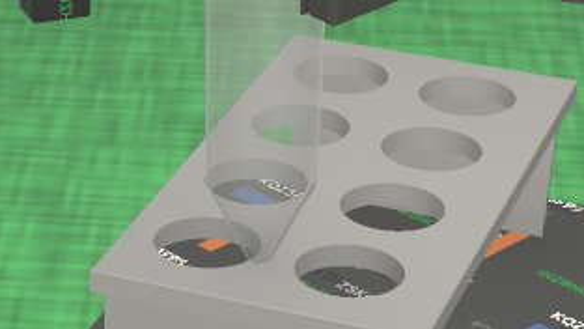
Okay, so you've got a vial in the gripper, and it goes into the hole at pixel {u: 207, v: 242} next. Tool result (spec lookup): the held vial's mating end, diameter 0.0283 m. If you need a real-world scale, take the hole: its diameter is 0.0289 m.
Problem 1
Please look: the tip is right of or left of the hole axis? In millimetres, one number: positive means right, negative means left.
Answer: 13.9
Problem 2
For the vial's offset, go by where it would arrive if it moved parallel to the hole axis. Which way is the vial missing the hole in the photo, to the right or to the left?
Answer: It's missing it to the right.
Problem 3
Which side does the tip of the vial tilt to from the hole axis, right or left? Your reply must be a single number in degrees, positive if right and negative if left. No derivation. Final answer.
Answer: 1.6
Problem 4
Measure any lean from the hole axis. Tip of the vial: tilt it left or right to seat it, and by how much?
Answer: Left by 1.6°
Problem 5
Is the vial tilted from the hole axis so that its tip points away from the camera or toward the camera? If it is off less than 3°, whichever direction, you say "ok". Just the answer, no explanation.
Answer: away
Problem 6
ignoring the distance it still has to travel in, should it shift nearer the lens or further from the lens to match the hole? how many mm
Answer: further from the lens, 7.4 mm
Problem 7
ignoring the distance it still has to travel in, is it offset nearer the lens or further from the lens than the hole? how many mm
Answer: nearer the lens, 7.4 mm
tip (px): (259, 254)
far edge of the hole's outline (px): (209, 217)
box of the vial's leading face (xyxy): [245, 246, 272, 263]
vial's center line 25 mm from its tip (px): (261, 178)
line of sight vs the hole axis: 62.2°
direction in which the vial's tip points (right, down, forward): [0.04, 0.69, 0.72]
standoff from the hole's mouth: 0.8 mm
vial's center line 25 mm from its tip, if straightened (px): (264, 168)
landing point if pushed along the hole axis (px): (259, 257)
